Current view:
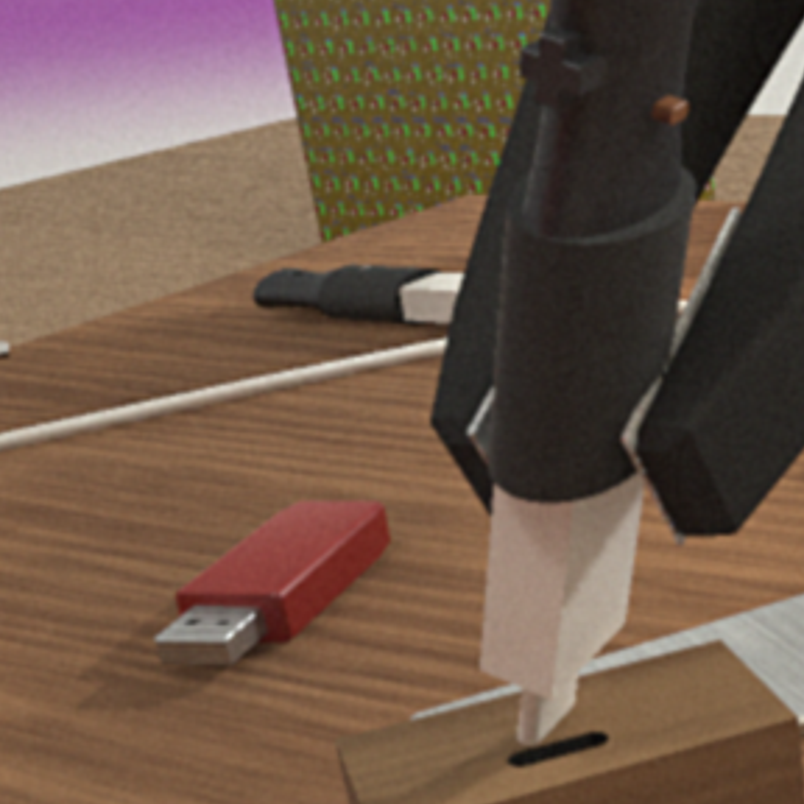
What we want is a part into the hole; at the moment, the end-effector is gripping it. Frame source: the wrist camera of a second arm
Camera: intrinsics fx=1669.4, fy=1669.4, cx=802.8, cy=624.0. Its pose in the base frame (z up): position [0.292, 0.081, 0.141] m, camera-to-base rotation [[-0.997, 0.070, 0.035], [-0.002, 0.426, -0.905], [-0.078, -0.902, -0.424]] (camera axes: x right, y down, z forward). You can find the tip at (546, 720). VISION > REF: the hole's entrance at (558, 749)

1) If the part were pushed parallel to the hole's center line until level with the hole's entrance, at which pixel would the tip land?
(548, 733)

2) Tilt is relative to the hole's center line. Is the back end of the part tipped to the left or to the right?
right

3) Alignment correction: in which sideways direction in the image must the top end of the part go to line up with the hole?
Left

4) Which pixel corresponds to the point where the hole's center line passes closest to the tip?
(556, 736)

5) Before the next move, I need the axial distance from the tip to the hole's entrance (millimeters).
1.6 mm

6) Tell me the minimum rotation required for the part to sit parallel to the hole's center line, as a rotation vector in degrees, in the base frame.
[12, 15, 0]

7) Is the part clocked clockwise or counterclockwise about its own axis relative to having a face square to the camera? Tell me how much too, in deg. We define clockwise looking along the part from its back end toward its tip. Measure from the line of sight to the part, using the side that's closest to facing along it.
Clockwise, 26°

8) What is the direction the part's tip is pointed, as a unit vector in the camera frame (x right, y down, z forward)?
[-0.17, 0.79, 0.59]

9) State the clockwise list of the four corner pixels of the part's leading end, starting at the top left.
(558, 694), (576, 701), (533, 748), (515, 740)

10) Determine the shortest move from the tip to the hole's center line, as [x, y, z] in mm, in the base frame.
[-1.7, 3.7, 0.0]

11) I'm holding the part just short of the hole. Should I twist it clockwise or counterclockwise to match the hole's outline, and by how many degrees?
Clockwise, 44 degrees.

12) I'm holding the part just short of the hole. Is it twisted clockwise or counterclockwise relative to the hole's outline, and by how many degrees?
Counterclockwise, 44 degrees.

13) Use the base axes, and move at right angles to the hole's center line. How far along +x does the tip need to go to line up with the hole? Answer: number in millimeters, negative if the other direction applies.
-1.7

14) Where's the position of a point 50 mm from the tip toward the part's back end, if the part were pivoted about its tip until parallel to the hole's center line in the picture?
(472, 271)

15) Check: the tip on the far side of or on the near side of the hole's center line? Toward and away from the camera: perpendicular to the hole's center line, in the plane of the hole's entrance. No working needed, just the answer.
Far side

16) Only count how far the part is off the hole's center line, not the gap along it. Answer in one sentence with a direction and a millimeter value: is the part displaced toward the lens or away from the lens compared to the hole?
It is displaced 4.0 mm away from the lens.

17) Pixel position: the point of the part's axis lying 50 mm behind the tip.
(591, 314)

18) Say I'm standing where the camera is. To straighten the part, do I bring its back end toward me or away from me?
Away

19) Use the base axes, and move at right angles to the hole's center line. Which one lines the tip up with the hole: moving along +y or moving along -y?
+y

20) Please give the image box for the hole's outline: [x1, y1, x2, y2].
[506, 731, 609, 767]
